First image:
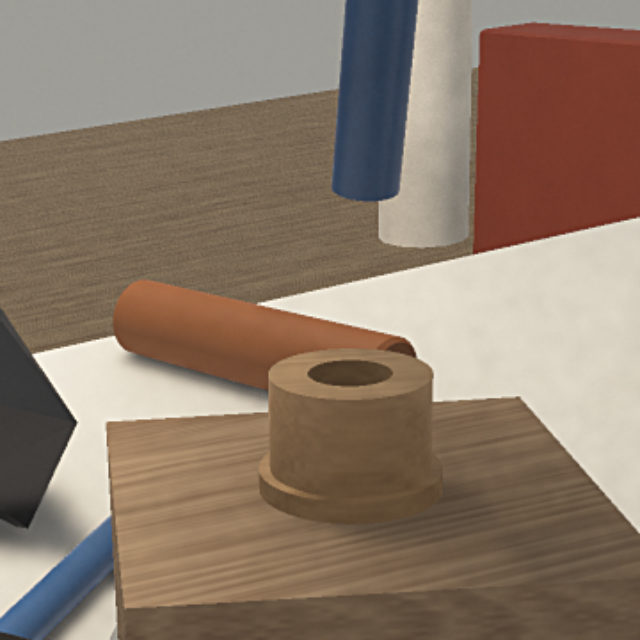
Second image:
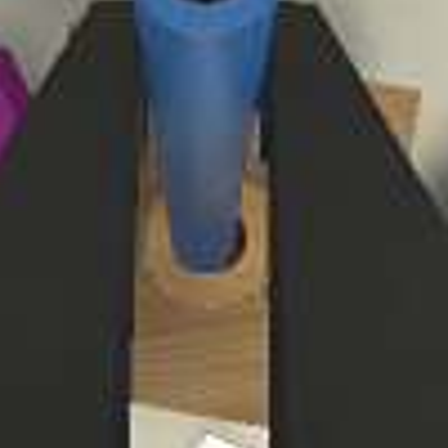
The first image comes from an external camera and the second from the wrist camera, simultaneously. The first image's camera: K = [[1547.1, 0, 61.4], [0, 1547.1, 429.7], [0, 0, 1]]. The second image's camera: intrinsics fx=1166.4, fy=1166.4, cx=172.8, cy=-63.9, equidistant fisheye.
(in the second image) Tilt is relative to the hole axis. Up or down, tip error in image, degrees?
Down 11°

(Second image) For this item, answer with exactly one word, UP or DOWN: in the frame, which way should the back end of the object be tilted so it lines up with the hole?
DOWN

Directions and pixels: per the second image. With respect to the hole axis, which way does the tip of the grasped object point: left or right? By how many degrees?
0 deg

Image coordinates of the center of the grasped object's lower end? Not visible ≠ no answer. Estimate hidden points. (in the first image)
(365, 188)

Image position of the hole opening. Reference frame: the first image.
(350, 372)

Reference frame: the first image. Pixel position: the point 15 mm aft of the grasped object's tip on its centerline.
(372, 102)

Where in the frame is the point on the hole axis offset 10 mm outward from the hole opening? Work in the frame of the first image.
(350, 317)

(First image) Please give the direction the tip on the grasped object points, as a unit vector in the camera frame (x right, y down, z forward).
[0.02, 0.86, 0.51]

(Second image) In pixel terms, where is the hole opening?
(213, 238)

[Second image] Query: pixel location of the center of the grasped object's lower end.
(201, 244)

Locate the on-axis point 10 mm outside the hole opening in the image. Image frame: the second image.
(213, 240)

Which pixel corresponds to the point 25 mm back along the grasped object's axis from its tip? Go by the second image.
(202, 221)

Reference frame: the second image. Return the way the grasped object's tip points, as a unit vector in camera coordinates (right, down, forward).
[0.02, 0.40, 0.91]

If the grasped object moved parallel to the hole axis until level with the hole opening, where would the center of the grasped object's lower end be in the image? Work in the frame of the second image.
(200, 238)

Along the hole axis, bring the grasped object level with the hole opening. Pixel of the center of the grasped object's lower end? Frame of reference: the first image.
(364, 371)
